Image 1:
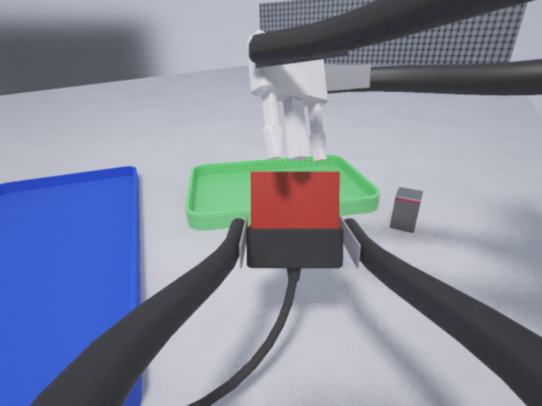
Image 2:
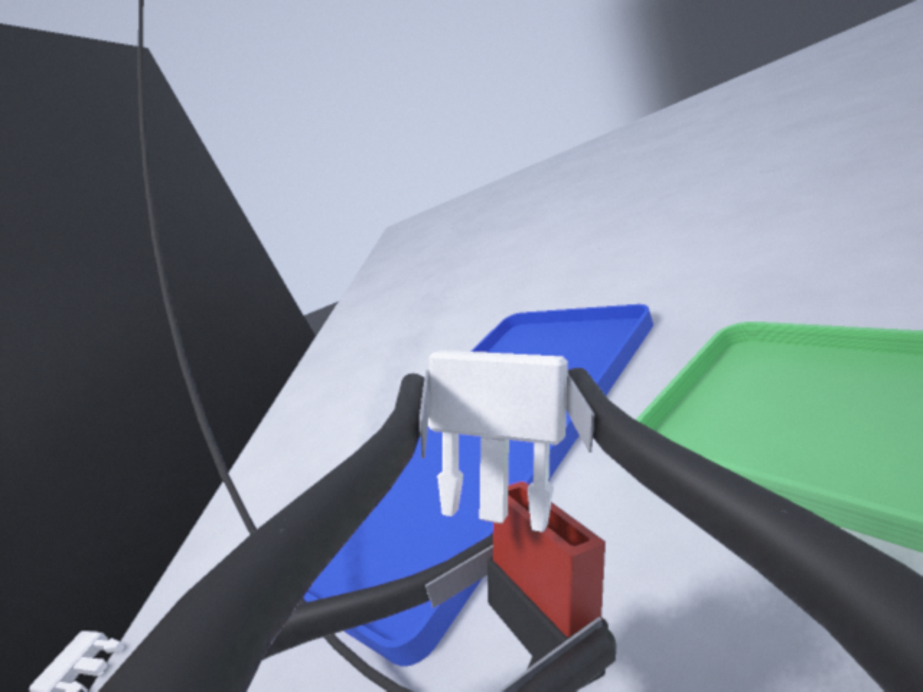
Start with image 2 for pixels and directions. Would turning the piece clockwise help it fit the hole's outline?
Yes.
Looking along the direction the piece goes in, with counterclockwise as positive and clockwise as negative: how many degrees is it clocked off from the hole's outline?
41°
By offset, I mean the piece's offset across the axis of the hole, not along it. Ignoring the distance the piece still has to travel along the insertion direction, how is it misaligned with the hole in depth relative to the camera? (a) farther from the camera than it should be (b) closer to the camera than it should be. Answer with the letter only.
b
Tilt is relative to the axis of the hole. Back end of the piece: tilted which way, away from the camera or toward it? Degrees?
Away from the camera, 8°
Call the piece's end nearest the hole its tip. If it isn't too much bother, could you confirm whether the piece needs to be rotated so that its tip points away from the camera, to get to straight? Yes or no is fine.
Yes
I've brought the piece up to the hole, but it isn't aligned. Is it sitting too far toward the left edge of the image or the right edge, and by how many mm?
The left edge, 11 mm
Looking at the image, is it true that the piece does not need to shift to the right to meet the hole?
No
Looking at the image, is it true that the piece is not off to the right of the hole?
Yes
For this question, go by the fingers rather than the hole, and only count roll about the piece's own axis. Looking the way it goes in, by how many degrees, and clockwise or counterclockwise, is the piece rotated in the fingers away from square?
It's rotated 21° clockwise away from square.
